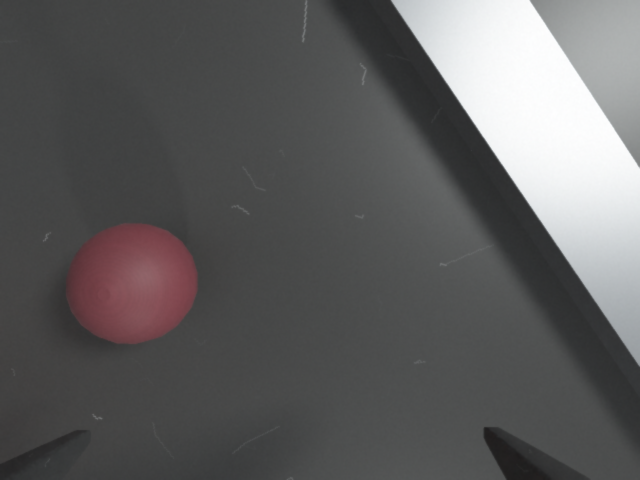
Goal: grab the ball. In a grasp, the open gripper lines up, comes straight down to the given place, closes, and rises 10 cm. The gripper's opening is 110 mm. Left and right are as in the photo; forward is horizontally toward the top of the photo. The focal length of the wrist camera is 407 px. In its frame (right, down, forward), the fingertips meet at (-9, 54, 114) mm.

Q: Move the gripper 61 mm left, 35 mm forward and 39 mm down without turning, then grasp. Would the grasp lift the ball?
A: Yes
